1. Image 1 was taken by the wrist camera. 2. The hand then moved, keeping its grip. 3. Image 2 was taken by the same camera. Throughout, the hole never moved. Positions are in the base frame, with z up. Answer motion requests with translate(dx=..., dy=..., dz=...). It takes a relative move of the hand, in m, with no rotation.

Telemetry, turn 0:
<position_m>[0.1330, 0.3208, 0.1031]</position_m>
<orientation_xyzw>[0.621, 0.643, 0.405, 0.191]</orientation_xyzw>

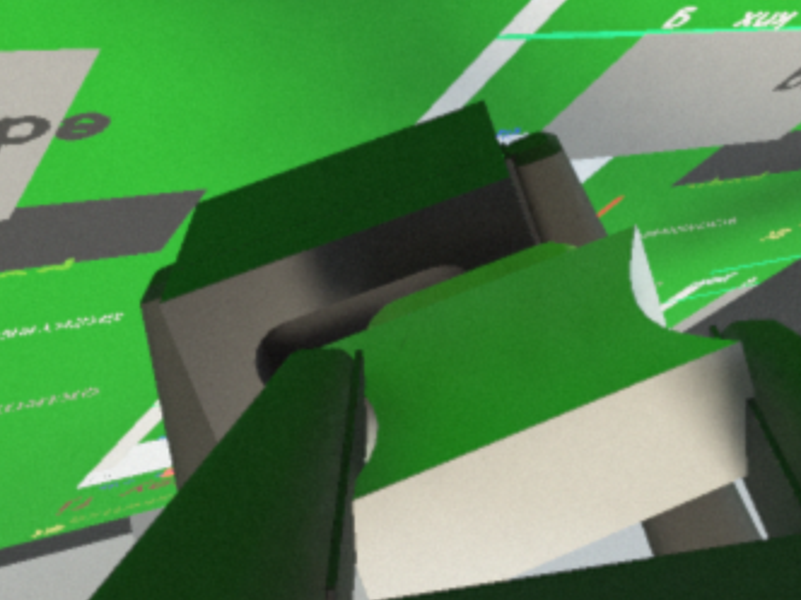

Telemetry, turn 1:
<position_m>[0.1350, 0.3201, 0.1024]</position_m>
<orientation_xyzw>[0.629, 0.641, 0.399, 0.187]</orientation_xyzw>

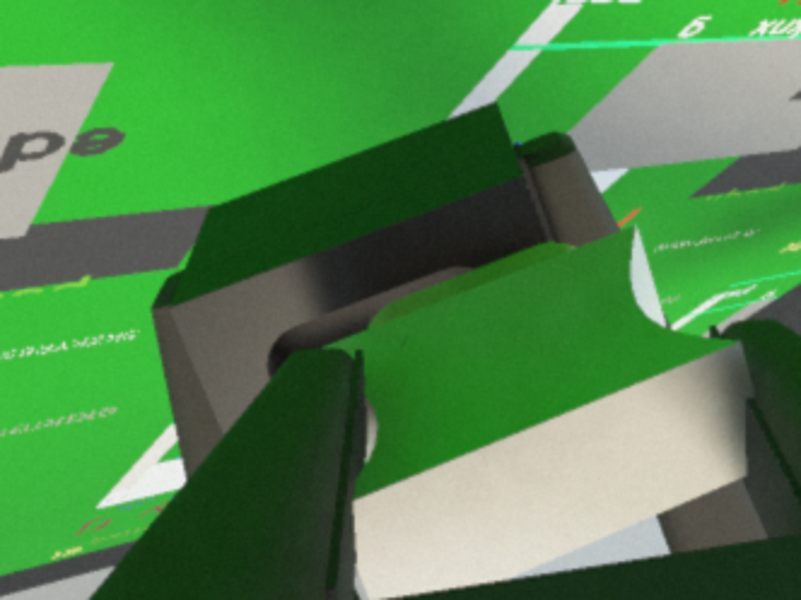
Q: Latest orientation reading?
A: [0.629, 0.641, 0.399, 0.187]
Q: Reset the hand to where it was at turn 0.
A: translate(dx=-0.0020, dy=0.0007, dz=0.0007)
